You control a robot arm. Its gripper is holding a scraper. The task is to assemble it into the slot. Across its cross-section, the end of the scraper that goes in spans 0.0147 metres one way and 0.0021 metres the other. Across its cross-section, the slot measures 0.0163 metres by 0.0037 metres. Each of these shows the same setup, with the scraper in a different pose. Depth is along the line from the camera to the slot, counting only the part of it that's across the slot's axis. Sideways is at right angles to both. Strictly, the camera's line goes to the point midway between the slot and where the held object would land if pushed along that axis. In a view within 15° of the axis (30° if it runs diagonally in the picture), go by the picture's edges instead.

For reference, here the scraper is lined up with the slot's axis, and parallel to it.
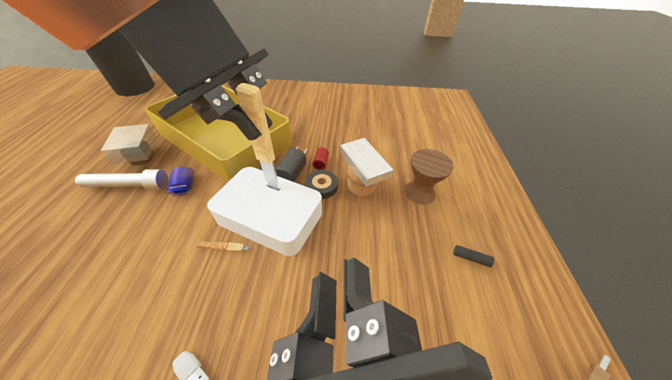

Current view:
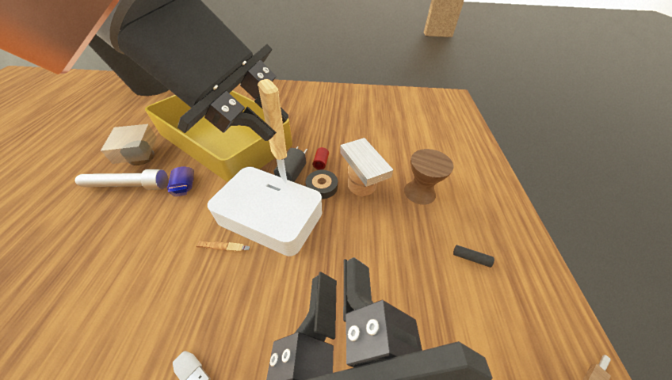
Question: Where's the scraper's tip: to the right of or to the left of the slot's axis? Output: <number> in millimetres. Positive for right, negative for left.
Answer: 12.0
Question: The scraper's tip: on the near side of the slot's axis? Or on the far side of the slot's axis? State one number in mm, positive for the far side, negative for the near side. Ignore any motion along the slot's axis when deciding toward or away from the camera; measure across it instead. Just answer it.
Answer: 3.1
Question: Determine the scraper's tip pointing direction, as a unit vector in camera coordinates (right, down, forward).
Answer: [-0.08, 0.59, 0.81]

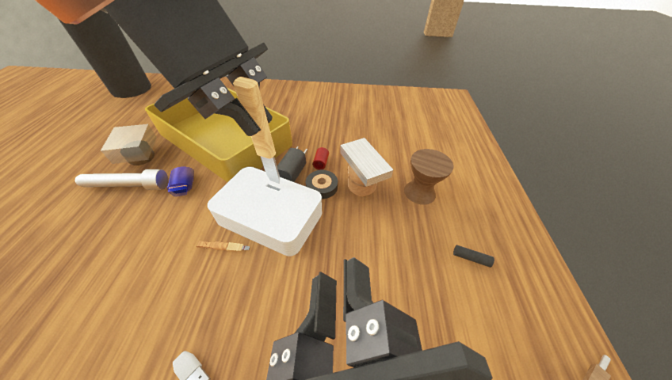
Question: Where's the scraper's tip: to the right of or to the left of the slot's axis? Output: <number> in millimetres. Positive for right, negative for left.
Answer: 2.9
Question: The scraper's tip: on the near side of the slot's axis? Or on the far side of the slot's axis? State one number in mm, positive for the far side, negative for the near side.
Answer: 0.7
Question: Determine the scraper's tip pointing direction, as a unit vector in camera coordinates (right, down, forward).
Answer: [-0.01, 0.62, 0.78]

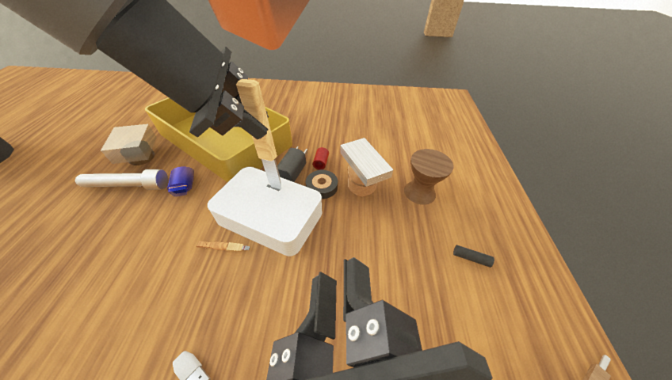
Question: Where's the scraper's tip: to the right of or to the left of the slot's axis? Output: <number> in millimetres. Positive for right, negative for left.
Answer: 2.9
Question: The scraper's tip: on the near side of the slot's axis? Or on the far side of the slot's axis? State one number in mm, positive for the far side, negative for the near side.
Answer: -2.9
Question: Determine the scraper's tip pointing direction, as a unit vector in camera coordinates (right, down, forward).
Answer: [0.03, 0.73, 0.68]

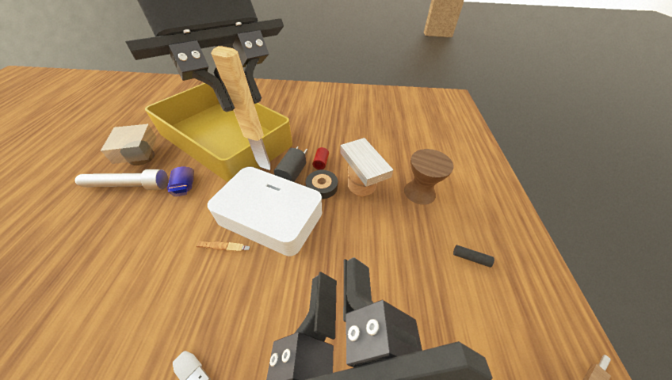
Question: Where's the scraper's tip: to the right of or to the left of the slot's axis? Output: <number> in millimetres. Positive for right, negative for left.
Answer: -2.9
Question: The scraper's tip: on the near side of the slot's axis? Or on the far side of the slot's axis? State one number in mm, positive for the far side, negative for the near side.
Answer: 2.6
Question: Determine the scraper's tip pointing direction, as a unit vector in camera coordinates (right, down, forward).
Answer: [0.01, 0.63, 0.78]

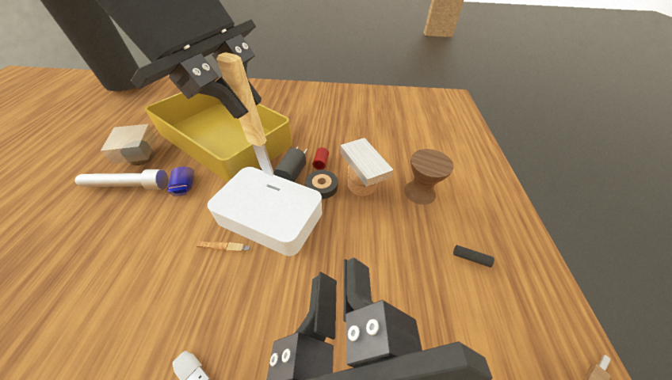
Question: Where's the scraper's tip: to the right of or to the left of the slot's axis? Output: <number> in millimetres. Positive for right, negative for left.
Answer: -1.3
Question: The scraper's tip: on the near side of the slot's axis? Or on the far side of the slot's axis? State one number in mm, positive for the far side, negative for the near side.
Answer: -2.4
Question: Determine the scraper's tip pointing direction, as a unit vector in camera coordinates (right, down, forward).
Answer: [0.04, 0.69, 0.73]

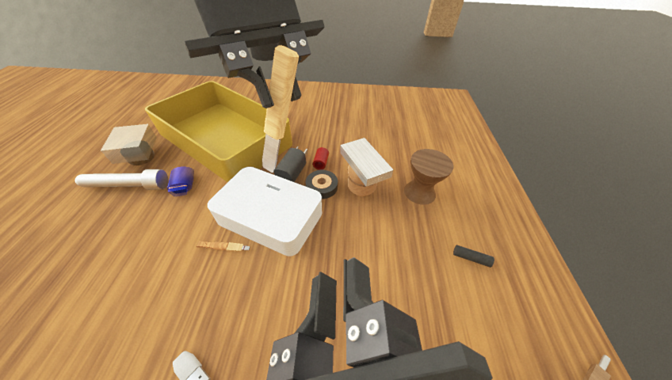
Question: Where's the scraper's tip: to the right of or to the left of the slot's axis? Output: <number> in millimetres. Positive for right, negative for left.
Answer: -0.8
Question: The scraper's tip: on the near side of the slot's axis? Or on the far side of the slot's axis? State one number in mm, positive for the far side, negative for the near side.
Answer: -1.5
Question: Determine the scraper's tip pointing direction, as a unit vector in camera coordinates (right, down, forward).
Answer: [-0.31, 0.73, 0.61]

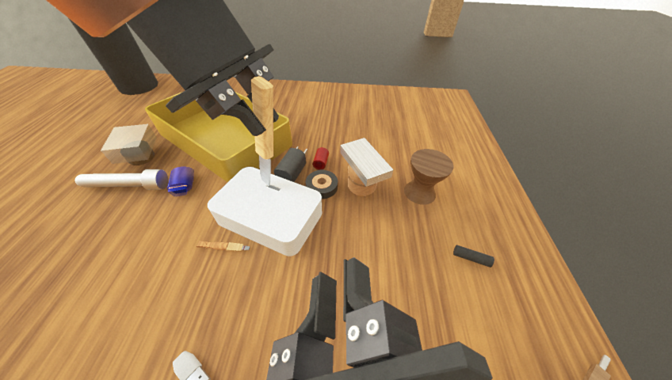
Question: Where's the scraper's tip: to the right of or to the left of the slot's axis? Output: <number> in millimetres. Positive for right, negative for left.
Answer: -6.5
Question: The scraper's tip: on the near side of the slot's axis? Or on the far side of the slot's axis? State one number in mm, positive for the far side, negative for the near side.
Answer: 4.4
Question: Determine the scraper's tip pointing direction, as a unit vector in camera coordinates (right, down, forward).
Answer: [-0.19, 0.66, 0.72]
